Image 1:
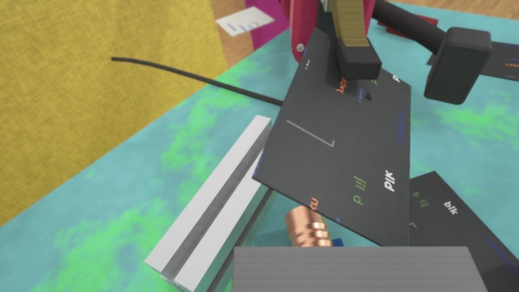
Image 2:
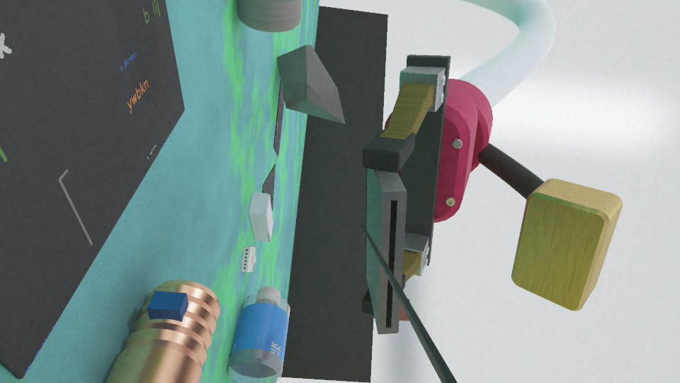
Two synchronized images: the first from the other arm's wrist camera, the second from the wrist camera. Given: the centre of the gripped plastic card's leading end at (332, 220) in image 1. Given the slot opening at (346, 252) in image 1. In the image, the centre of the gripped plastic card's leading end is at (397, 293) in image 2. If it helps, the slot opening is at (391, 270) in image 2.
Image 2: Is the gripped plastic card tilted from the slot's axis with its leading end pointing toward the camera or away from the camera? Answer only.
Away
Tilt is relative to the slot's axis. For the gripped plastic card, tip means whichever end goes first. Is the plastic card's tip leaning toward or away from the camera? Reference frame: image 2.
It's leaning away from the camera.
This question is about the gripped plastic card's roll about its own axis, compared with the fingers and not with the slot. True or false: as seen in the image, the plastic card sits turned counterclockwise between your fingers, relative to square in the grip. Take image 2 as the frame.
True
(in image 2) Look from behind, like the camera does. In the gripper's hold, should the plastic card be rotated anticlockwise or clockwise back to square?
It should be rotated clockwise by 27 degrees.
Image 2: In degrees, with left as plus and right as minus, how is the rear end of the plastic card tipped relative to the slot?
-6°
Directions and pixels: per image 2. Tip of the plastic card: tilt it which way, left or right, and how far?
6° to the right
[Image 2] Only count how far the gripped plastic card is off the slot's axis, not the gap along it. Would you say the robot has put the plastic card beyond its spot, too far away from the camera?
Yes
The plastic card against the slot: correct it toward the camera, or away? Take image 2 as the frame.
toward the camera
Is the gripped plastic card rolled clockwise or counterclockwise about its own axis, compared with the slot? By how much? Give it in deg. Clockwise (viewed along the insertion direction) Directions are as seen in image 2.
Counterclockwise, 24 degrees
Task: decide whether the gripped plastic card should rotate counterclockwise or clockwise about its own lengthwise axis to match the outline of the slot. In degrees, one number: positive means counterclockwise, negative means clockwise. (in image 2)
-24
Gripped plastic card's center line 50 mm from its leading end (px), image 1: (353, 108)
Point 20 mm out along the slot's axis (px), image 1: (335, 189)
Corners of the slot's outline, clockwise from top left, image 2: (391, 201), (397, 201), (391, 327), (385, 327)
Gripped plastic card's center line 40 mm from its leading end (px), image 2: (435, 364)
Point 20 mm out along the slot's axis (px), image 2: (403, 311)
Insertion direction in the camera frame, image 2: [-0.07, -0.44, 0.89]
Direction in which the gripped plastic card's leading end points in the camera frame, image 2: [-0.07, -0.14, 0.99]
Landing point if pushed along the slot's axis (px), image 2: (391, 275)
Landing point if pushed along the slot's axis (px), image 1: (337, 251)
